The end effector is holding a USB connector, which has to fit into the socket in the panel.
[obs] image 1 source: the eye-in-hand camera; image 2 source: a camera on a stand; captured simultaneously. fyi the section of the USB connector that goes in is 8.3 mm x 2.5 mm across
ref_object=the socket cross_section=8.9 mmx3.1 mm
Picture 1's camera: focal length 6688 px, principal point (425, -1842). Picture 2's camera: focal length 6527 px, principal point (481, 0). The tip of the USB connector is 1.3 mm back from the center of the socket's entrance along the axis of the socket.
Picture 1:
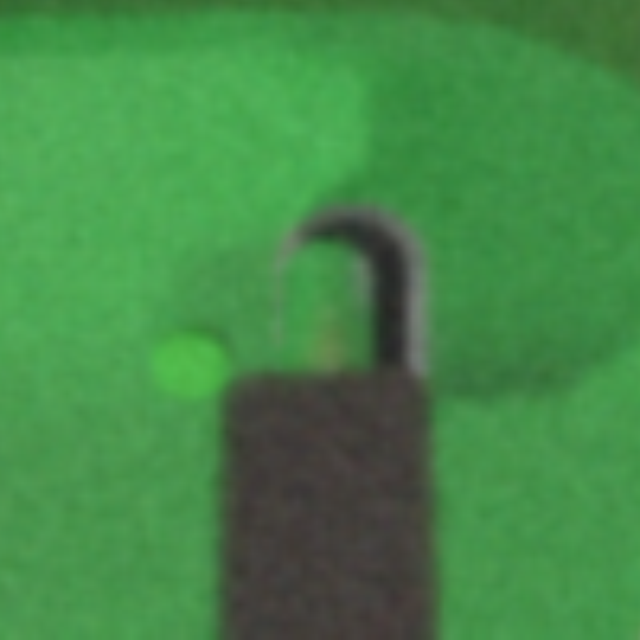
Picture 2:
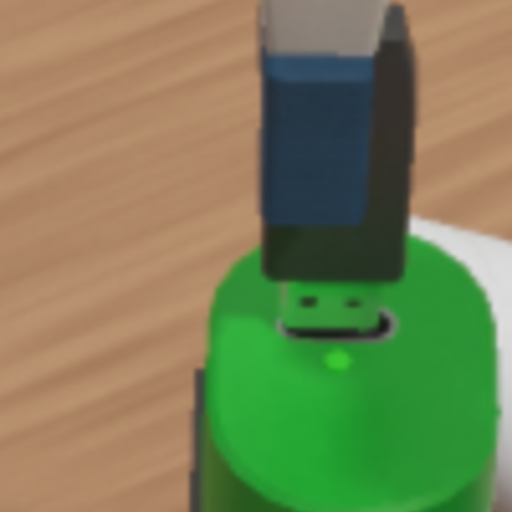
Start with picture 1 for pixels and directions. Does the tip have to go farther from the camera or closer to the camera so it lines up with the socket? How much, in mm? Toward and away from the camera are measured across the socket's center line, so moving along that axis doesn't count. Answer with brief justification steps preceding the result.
Picture 1: tip at (325, 365), socket at (351, 354)
Picture 2: tip at (328, 319), socket at (336, 323)
Let g be the gap along the axis, d the offset away from picture 1's camera, and s the offset to the right in picture 1
s ≈ -0.7 mm
In picture 1 it looks 0.3 mm out along the axis: 0.61 g + 0.79 d = 0.3
In picture 2 it looks -0.7 mm across the axis (right is positive): 1.0 d - 0.06 s = -0.7
Solving: g = 1.5 mm, d = -0.7 mm
Answer: Farther, 0.7 mm
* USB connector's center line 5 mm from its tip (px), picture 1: (326, 489)
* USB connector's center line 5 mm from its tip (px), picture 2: (331, 277)
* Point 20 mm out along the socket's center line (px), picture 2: (347, 152)
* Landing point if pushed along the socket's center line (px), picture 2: (328, 330)
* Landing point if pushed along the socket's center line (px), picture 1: (324, 334)
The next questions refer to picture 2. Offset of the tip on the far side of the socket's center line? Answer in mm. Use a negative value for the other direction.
-0.8
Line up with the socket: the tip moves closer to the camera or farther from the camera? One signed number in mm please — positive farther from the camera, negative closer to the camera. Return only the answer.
+0.8
